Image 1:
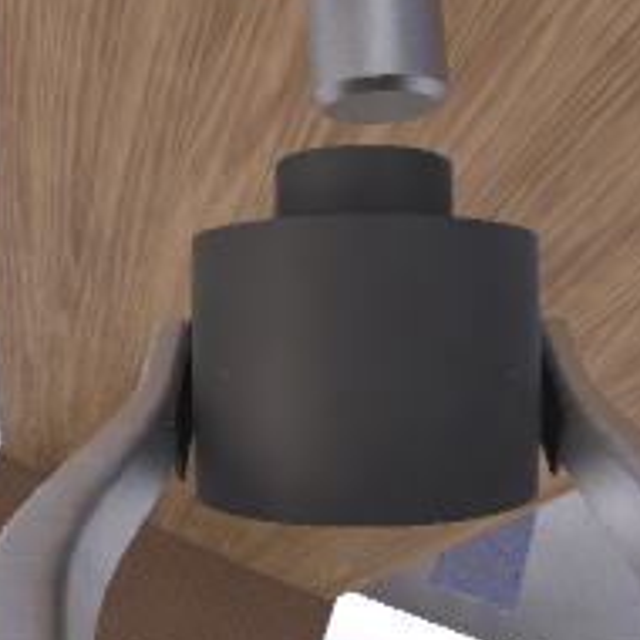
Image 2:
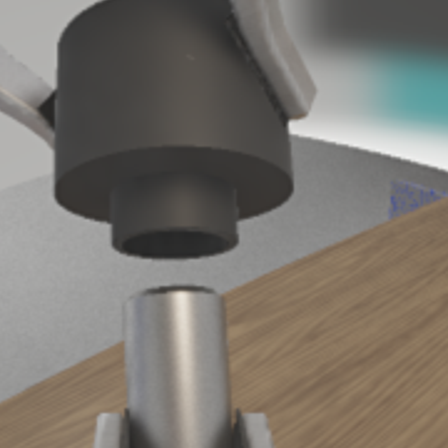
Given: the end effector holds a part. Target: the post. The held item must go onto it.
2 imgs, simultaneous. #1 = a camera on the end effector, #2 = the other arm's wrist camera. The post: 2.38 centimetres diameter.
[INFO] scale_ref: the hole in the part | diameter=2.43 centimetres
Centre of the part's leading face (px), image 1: (363, 165)
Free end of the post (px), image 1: (381, 108)
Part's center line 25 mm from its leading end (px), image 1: (365, 320)
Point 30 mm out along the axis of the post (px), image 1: (391, 285)
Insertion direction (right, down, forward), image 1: [-0.05, -1.00, -0.02]
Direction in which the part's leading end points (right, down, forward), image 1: [-0.01, -1.00, -0.02]
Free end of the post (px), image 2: (173, 294)
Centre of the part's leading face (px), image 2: (175, 245)
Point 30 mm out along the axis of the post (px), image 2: (166, 175)
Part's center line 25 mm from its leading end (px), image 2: (172, 145)
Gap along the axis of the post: 10.5 mm
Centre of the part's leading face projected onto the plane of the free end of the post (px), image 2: (177, 290)
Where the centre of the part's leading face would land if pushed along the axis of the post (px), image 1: (360, 104)
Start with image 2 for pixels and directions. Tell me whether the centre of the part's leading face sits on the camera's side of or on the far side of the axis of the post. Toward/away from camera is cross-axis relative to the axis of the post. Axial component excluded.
Camera's side
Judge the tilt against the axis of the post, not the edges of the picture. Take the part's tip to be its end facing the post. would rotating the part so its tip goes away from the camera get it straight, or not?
no
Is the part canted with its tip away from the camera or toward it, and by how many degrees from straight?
Tip away from the camera, 2°
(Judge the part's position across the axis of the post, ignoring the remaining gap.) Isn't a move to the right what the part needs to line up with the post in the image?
No
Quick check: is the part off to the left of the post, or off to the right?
It's off to the right.
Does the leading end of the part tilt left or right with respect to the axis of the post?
Left
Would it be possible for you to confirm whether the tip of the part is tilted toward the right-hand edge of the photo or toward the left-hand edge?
It is tilted toward the left-hand edge.
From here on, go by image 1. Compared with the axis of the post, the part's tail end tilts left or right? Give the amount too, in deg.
3° left
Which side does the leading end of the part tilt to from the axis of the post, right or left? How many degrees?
3° right
